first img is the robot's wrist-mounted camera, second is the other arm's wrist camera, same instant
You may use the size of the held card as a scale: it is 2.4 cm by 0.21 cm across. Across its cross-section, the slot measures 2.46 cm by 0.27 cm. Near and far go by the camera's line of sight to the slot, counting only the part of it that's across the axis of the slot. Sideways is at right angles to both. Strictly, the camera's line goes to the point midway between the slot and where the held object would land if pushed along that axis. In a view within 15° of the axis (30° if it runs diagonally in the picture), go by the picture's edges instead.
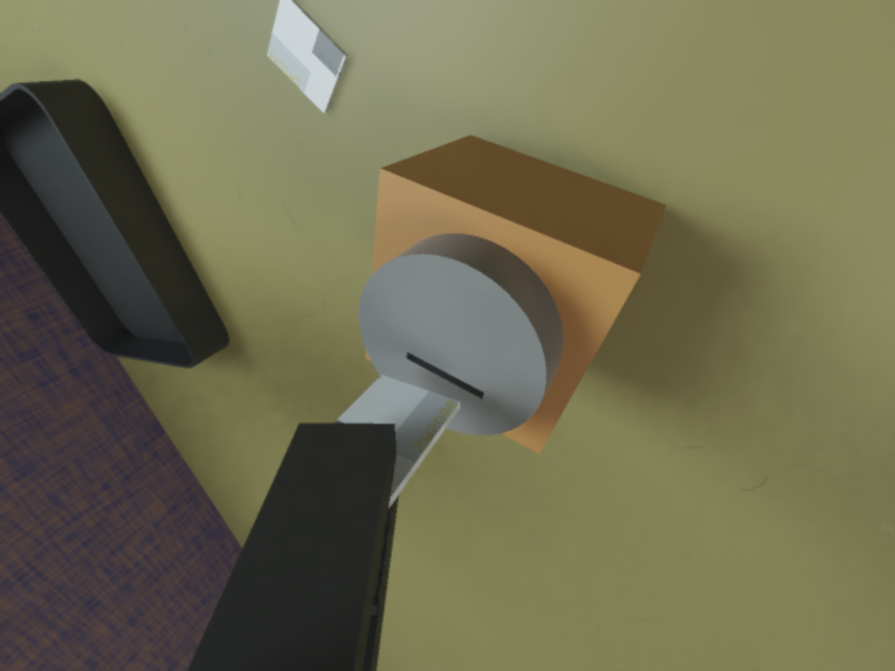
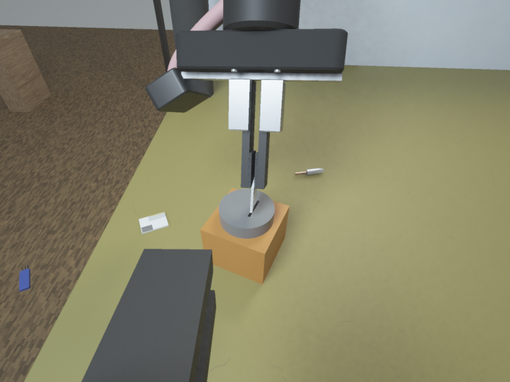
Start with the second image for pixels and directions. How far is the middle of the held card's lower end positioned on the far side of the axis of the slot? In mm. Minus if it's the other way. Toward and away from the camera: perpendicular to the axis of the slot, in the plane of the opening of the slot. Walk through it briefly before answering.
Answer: The second image: leading end at (253, 204), slot at (253, 208)
The first image: leading end at (419, 390), slot at (443, 374)
Let g be the gap along the axis, d the offset away from the second image's camera, and s the offset to the right in the second image
s ≈ -0.7 mm
In the second image it looks 4.3 mm out along the axis: 0.7 g + 0.71 d = 4.3
In the first image it looks 7.1 mm out along the axis: 0.74 g - 0.44 d + 0.5 s = 7.1
Solving: g = 8.6 mm, d = -2.4 mm
Answer: -2.4
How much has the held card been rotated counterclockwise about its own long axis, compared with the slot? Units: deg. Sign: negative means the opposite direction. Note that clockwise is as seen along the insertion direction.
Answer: 14
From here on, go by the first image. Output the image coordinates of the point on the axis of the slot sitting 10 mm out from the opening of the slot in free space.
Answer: (425, 397)
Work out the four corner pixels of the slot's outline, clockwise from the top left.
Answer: (407, 351), (484, 392), (482, 399), (406, 358)
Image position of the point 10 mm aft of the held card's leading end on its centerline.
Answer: (398, 415)
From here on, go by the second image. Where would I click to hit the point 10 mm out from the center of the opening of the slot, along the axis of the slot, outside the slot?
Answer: (254, 201)
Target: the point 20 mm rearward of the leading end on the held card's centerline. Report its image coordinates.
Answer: (254, 188)
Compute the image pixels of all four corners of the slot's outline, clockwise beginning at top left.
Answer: (257, 200), (259, 201), (249, 217), (247, 216)
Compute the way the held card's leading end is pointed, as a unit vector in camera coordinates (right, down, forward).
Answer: [-0.04, 0.72, 0.69]
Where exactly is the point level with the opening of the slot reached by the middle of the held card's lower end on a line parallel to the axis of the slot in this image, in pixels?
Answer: (253, 210)
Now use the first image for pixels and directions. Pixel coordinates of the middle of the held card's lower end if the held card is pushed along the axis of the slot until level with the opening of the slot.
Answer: (436, 371)
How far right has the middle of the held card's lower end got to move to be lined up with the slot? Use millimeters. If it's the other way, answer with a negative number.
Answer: 2.2
